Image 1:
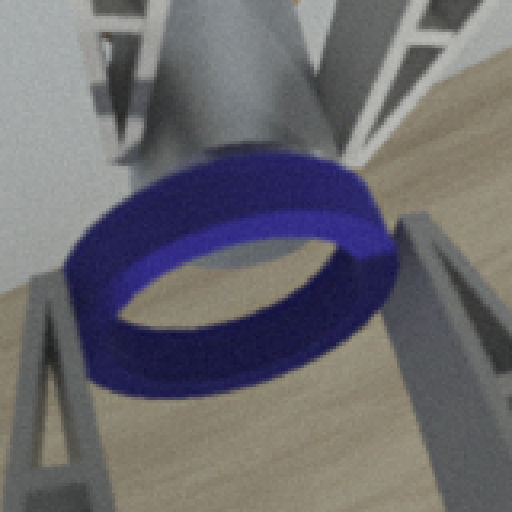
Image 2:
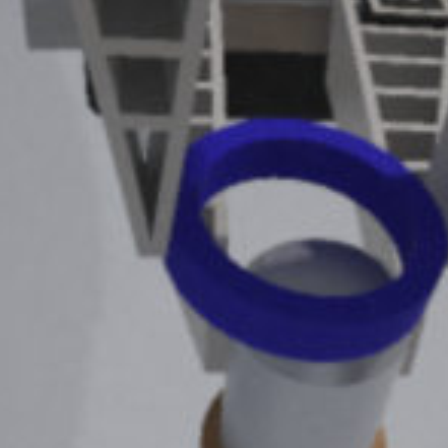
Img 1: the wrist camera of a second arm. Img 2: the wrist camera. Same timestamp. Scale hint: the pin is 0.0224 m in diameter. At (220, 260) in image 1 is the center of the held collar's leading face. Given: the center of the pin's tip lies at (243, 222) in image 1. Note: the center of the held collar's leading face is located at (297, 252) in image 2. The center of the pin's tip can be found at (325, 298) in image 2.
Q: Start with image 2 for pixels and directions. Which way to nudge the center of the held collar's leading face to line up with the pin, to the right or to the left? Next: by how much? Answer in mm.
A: Right, 4 mm

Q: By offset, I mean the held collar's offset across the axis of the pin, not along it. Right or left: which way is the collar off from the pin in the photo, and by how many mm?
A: Left, 4 mm

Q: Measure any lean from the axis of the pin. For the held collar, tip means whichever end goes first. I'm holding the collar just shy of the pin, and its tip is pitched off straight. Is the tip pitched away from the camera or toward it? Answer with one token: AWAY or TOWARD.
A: TOWARD

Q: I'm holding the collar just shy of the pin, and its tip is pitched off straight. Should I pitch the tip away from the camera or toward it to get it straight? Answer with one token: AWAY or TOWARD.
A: AWAY

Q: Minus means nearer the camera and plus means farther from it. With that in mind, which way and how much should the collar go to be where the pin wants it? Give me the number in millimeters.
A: -1 mm

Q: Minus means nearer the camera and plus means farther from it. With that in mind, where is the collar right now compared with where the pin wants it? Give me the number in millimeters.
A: +1 mm

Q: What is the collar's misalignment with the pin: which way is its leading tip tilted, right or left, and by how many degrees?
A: Left, 6 degrees
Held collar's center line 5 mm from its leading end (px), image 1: (234, 303)
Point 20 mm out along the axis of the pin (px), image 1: (274, 402)
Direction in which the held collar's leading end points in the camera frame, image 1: [-0.14, -0.79, 0.59]
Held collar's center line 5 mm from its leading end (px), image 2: (307, 221)
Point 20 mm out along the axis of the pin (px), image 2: (348, 179)
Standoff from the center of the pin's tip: 6 mm
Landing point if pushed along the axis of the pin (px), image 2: (293, 283)
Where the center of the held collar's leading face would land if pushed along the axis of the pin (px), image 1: (212, 211)
